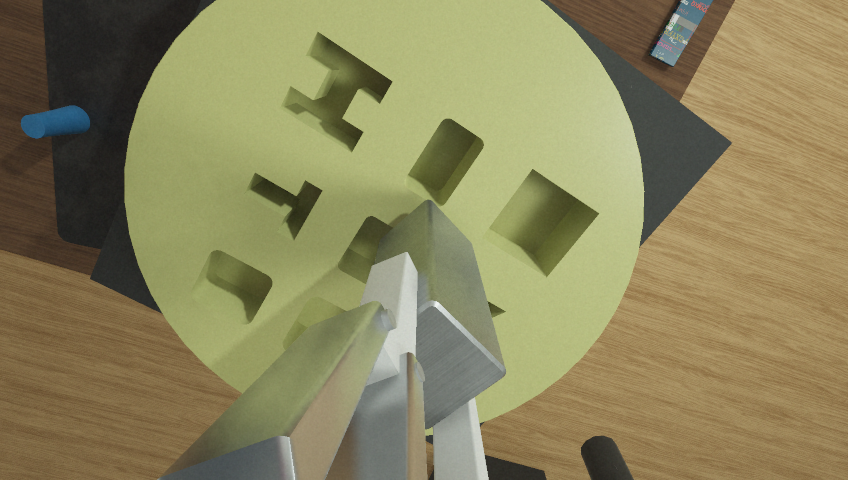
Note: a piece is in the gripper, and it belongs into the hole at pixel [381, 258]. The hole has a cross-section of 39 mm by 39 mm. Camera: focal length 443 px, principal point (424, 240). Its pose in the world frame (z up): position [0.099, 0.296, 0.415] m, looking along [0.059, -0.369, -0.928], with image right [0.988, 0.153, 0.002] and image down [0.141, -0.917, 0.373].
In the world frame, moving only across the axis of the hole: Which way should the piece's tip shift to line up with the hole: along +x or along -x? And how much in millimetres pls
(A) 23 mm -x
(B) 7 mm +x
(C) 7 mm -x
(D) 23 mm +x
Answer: A
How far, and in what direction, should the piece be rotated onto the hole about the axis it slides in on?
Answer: 15 degrees counterclockwise
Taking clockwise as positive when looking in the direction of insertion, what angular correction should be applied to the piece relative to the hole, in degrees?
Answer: -15°
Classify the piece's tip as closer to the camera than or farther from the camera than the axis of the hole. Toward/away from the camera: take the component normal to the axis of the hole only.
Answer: Closer
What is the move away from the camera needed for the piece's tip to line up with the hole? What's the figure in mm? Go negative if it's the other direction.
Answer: 15
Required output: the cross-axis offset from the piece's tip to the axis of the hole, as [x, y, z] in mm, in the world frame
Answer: [-23.3, -16.4, 0.0]
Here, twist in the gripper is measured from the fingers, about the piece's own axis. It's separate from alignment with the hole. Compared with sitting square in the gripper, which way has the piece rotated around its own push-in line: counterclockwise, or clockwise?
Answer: It has rotated counterclockwise, by 18 degrees.
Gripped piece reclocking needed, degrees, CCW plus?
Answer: -18°
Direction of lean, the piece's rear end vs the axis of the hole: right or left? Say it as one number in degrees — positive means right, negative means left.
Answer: 0
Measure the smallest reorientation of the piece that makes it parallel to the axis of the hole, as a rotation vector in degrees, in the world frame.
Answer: [0, 0, 0]
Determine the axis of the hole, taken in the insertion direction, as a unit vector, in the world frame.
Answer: [0.00, 0.00, -1.00]
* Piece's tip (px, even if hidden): (426, 243)
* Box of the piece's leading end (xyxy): [380, 199, 471, 284]
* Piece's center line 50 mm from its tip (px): (426, 286)
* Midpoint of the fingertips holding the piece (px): (424, 328)
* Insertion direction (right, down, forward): [0.00, -0.37, 0.93]
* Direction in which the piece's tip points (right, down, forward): [0.00, -0.37, 0.93]
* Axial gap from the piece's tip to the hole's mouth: 9 mm
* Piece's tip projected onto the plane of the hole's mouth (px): (425, 237)
